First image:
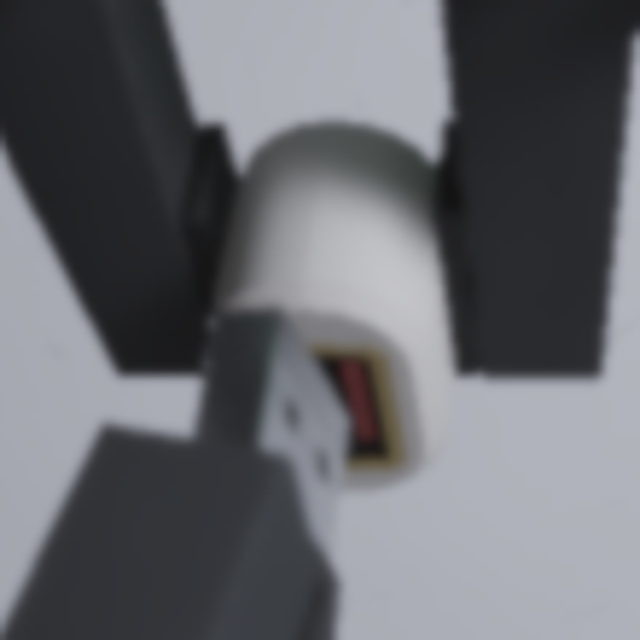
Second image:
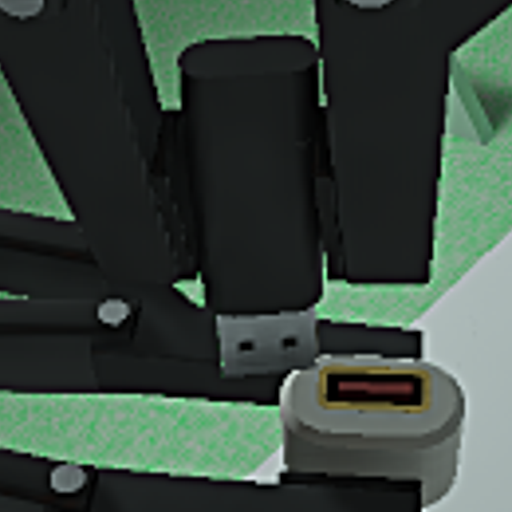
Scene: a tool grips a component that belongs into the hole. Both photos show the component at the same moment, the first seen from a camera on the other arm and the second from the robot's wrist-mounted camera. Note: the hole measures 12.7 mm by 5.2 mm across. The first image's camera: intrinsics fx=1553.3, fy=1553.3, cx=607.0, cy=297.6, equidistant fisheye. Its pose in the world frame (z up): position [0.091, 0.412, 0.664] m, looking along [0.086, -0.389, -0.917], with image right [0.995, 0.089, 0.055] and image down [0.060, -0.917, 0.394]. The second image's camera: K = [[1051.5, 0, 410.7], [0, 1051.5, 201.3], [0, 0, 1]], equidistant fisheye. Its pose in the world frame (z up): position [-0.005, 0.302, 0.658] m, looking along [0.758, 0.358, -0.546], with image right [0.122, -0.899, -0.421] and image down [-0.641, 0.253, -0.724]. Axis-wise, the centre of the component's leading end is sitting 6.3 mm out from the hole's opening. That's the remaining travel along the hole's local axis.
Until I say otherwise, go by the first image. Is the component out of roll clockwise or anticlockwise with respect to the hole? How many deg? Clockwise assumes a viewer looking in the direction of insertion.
anticlockwise, 11.0°
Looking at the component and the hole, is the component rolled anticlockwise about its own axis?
yes
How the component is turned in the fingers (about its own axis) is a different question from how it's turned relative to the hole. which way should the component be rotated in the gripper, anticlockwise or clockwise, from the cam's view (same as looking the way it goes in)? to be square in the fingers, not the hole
clockwise
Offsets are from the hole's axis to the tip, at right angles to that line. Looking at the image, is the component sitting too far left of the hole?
Yes
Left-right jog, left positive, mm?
-4.3 mm
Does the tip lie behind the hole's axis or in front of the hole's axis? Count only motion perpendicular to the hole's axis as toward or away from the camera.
in front
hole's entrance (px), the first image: (345, 410)
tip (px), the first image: (283, 366)
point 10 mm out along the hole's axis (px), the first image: (330, 534)
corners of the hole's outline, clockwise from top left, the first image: (294, 355), (370, 355), (391, 461), (322, 460)
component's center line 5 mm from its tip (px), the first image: (273, 435)
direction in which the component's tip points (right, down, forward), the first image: [0.00, -0.78, 0.63]
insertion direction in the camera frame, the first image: [0.00, -0.77, 0.63]
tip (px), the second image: (269, 360)
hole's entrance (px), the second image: (374, 388)
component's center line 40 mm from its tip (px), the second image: (250, 102)
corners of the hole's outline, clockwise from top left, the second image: (327, 371), (422, 375), (422, 406), (325, 401)
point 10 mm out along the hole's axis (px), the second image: (375, 338)
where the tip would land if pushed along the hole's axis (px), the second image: (271, 391)
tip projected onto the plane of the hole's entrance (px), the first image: (296, 287)
